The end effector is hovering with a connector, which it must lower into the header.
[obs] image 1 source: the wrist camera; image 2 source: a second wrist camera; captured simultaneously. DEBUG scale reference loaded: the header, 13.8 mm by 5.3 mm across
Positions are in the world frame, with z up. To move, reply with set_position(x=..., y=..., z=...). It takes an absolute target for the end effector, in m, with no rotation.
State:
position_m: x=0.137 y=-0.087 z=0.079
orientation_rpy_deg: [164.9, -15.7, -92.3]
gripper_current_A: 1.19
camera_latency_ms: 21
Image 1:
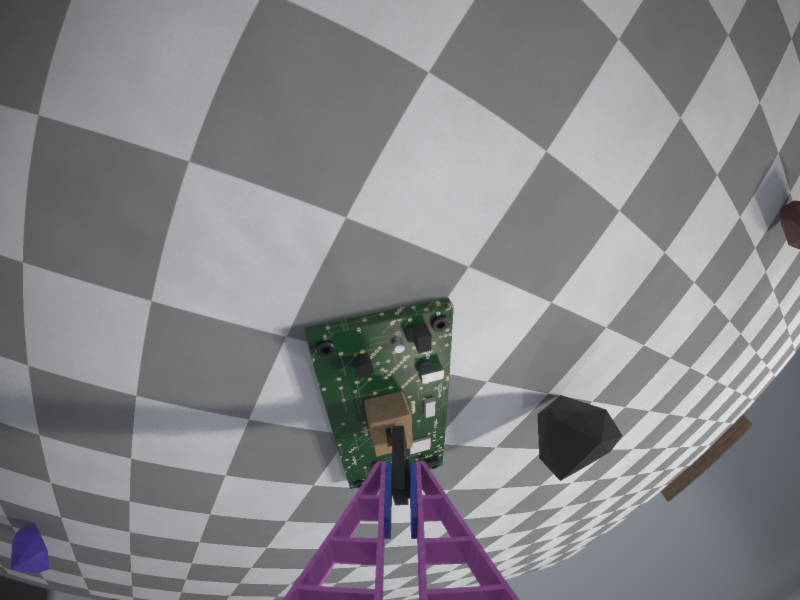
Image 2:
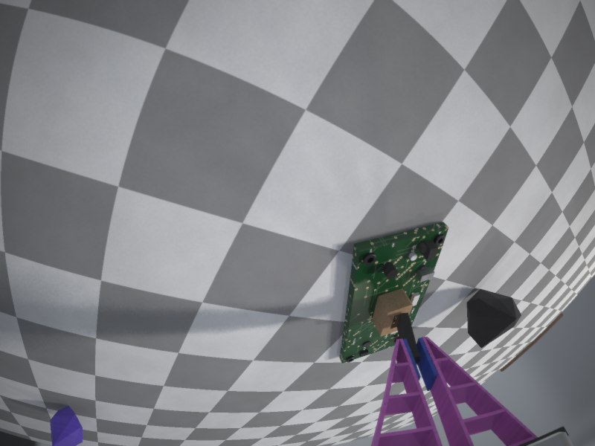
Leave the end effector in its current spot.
set_position(x=0.137, y=-0.087, z=0.079)
